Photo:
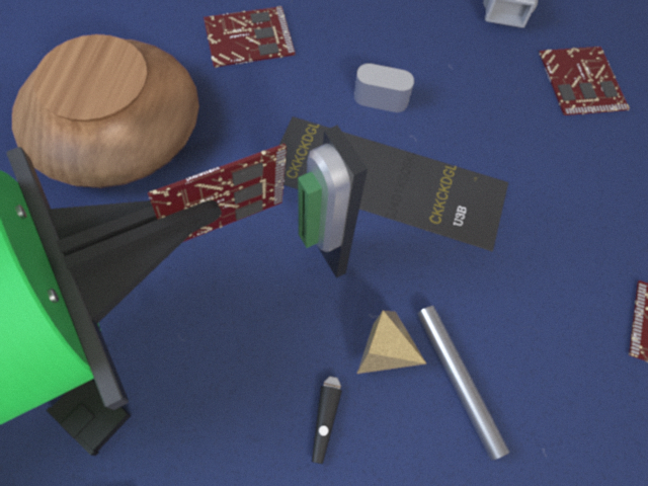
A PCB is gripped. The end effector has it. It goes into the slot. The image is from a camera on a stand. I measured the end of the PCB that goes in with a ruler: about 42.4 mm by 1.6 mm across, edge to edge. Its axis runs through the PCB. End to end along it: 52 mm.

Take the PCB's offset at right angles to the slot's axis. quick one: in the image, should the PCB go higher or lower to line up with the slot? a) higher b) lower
b
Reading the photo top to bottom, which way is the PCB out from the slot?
Toward the top
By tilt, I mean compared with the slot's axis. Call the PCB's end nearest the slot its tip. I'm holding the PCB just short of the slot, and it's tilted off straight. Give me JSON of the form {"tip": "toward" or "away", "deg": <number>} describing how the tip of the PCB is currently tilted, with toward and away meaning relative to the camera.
{"tip": "away", "deg": 2}
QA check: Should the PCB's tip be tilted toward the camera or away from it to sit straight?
The tip should be tilted 2° toward the camera.
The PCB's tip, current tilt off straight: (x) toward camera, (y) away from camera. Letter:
y
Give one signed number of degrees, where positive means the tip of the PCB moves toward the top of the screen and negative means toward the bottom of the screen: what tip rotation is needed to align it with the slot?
3
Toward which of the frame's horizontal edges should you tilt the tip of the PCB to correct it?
Toward the top edge
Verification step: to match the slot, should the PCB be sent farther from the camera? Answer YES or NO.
YES
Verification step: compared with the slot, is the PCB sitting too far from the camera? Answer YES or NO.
NO
